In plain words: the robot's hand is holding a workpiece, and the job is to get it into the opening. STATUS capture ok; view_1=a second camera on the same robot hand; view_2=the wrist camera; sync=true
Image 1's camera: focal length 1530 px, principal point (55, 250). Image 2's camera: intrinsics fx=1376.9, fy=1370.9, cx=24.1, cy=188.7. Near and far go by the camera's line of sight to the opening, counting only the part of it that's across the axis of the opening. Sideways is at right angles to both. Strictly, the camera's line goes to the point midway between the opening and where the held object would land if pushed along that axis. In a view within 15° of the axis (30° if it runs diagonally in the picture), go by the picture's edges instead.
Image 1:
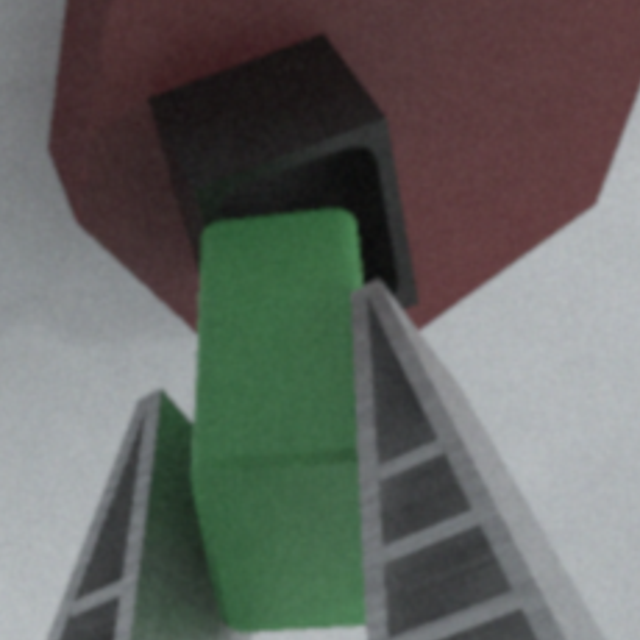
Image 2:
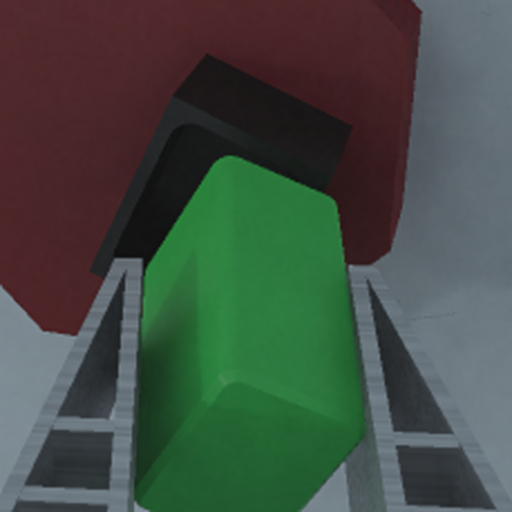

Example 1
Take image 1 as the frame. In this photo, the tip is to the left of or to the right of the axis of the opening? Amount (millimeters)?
5 mm left

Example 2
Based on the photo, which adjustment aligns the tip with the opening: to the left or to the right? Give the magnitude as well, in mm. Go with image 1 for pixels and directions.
5 mm right

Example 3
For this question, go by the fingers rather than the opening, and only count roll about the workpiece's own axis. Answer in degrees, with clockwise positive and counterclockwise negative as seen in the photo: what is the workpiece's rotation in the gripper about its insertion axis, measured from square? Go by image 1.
+26°

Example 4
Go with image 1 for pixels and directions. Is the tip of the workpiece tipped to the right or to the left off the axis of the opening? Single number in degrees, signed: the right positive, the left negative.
+15

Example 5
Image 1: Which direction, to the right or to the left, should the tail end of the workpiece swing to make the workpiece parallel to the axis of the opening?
right

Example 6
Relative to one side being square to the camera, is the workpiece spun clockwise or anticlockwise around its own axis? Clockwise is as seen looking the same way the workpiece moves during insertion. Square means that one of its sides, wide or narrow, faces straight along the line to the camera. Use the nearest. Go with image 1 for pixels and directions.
anticlockwise

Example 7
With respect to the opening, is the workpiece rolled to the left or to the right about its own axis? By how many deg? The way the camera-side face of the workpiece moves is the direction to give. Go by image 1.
4 degrees right

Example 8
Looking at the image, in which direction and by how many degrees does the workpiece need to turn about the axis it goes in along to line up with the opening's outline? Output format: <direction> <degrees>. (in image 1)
counterclockwise 4

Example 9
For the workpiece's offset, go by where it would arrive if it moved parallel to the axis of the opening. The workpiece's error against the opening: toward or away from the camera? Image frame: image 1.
Away

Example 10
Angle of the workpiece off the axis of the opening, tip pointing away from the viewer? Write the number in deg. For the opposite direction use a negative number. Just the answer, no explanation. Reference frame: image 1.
+10

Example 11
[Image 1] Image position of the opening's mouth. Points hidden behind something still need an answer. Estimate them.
(312, 249)

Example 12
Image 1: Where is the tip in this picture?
(287, 294)

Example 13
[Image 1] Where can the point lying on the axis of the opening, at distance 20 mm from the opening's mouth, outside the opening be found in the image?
(374, 354)

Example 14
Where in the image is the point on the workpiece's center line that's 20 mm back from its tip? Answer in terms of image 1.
(291, 402)

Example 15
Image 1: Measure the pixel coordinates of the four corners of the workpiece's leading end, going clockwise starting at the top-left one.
(208, 225), (345, 210), (363, 360), (234, 372)

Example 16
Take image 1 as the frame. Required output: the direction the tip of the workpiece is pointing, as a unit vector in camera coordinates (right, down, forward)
[0.10, -0.57, 0.81]

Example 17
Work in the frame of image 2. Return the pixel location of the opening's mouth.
(205, 226)

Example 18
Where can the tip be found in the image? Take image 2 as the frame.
(238, 238)

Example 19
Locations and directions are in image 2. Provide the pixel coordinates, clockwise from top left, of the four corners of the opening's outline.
(179, 114), (312, 182), (229, 332), (106, 266)

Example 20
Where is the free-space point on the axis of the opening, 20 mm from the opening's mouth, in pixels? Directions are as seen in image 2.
(169, 287)

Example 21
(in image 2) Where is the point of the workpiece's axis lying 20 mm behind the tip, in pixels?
(241, 336)

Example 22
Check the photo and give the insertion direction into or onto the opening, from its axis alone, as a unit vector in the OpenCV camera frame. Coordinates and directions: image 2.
[0.34, -0.36, 0.87]

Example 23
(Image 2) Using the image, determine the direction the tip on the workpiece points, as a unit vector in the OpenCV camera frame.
[0.10, -0.57, 0.81]

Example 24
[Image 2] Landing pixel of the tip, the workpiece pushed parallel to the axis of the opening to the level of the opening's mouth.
(243, 228)

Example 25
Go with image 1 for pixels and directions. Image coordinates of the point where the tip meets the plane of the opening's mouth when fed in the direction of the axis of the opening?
(278, 277)
